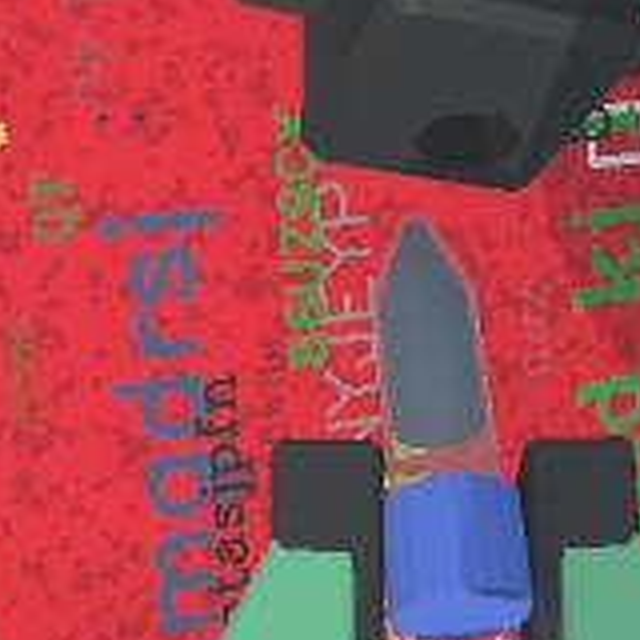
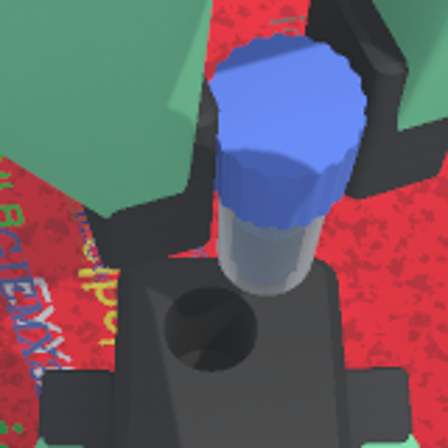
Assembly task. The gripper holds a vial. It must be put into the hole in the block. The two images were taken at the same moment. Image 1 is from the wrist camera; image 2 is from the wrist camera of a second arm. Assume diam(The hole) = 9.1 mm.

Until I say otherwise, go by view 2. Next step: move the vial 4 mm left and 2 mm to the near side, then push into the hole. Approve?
Not yet. Swing the vial's tail end 10° to the far side, pivoting on its leading end. Then make that move, and guide it straight in.
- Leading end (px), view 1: (412, 219)
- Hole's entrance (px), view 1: (468, 141)
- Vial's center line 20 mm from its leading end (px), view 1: (439, 434)
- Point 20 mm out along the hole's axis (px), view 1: (476, 361)
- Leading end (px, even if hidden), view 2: (261, 276)
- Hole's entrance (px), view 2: (210, 328)
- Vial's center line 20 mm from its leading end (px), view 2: (273, 193)
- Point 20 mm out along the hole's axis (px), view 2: (218, 223)
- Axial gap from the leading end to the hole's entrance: 7 mm
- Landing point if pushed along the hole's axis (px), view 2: (256, 311)
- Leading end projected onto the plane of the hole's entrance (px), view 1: (411, 143)
